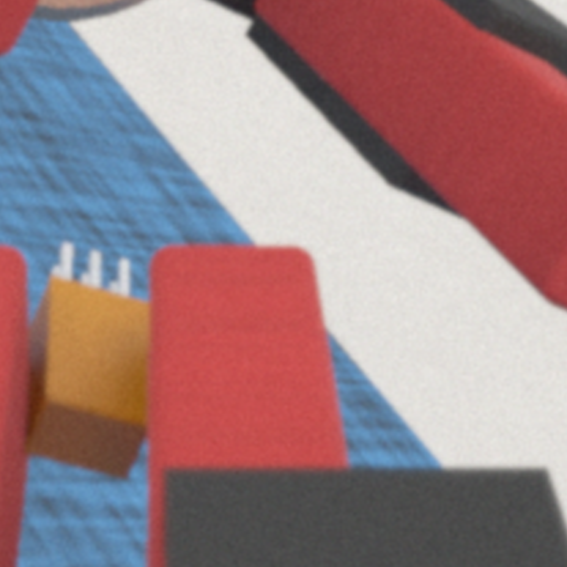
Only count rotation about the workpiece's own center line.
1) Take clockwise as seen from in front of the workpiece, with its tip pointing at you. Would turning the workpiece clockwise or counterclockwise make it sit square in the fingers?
clockwise
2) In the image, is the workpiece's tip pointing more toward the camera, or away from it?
away
